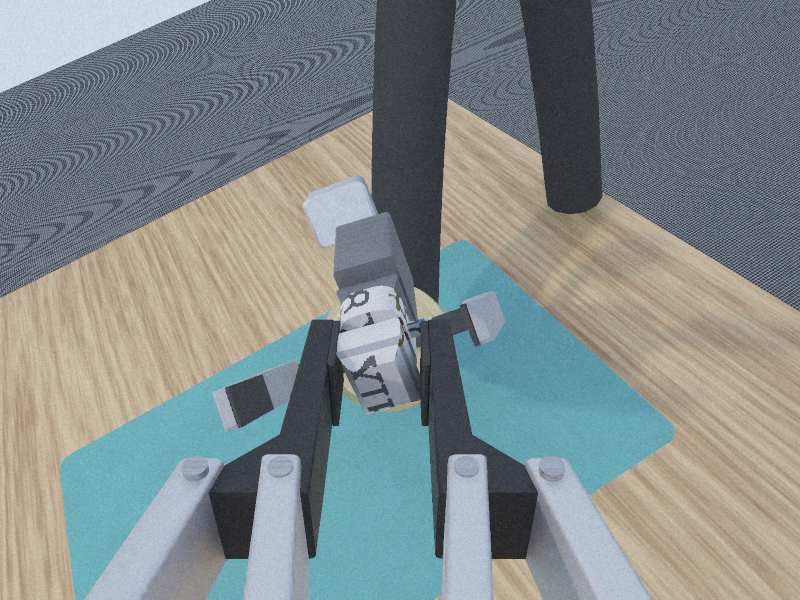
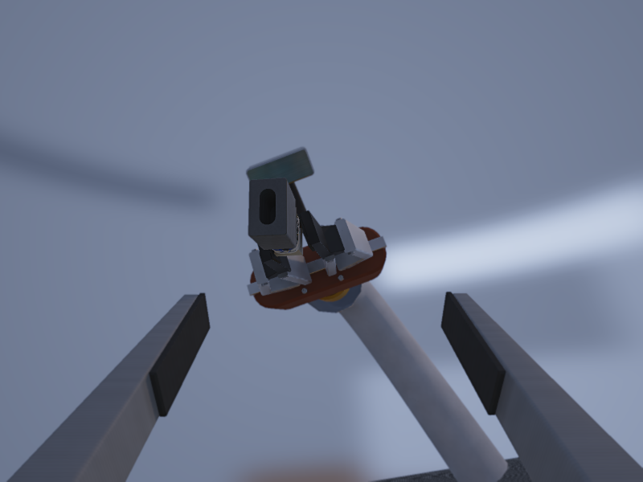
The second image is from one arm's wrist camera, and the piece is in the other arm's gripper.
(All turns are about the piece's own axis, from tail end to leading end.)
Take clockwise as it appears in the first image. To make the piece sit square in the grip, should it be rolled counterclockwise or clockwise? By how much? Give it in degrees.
clockwise, 17°
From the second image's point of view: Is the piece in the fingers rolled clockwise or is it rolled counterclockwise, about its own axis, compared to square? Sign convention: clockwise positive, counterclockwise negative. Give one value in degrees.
17
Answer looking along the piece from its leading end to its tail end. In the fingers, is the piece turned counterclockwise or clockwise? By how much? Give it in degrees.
clockwise, 17°
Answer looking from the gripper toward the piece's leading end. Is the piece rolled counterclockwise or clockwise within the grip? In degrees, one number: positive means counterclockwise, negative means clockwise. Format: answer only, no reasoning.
17
